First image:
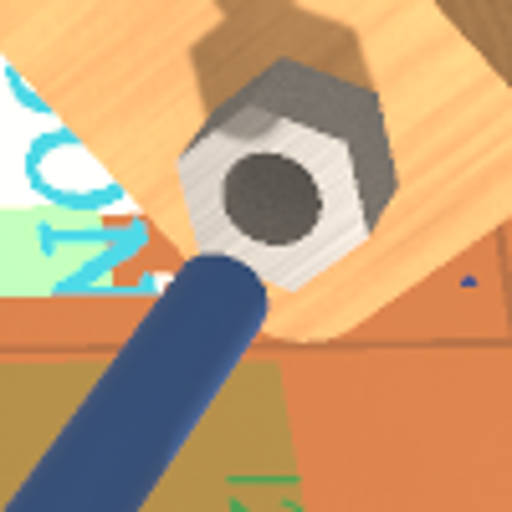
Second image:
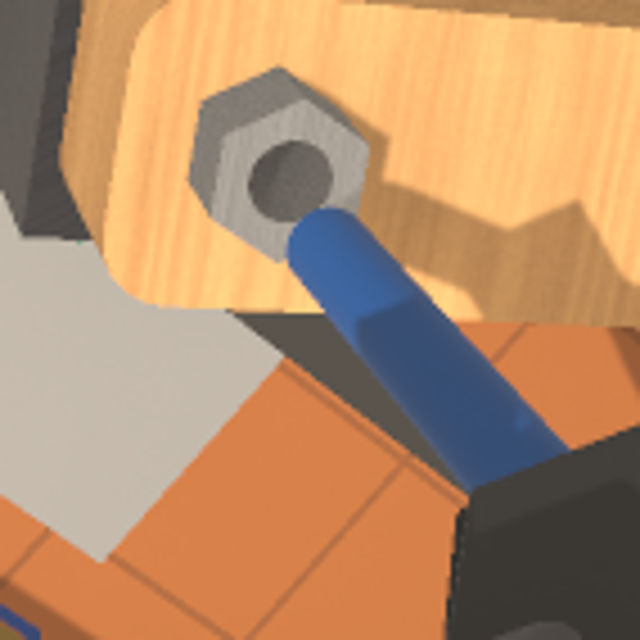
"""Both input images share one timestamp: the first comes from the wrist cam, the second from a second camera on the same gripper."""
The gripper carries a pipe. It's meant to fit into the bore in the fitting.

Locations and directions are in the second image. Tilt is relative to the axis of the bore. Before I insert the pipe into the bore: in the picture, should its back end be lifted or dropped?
Dropped

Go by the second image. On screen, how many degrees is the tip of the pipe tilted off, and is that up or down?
3°, down
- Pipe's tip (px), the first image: (220, 297)
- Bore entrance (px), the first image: (271, 199)
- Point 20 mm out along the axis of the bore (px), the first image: (195, 313)
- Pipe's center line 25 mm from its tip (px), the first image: (97, 473)
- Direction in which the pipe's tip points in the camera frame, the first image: [0.44, -0.43, 0.79]
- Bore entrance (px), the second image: (291, 181)
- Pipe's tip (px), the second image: (327, 247)
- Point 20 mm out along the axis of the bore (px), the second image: (349, 264)
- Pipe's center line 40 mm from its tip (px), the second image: (475, 421)
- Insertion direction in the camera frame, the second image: [-0.37, -0.26, 0.89]
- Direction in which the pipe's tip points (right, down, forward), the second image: [-0.38, -0.20, 0.90]
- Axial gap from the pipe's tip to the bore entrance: 16.0 mm
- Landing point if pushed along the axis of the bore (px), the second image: (281, 182)
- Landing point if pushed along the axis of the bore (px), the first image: (279, 206)
